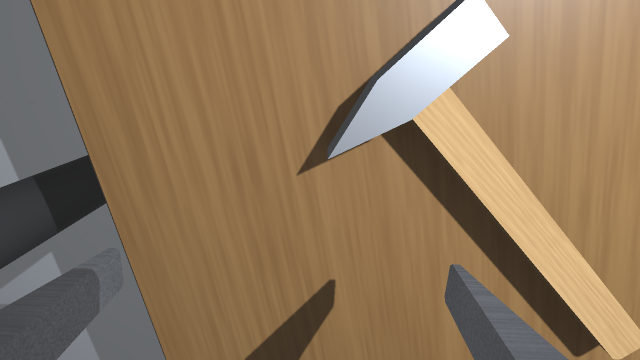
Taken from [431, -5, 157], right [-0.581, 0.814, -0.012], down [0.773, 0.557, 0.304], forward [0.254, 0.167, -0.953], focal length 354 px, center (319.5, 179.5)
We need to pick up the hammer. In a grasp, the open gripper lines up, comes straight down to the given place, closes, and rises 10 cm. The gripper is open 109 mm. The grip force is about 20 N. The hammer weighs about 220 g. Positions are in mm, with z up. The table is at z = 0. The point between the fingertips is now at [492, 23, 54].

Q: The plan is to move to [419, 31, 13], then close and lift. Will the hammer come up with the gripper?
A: Yes.

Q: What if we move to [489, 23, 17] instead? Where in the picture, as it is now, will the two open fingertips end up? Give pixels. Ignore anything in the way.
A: [172, 214] and [424, 226]

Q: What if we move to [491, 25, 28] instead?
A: [162, 231] and [431, 244]

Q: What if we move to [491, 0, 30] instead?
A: [105, 200] and [386, 214]
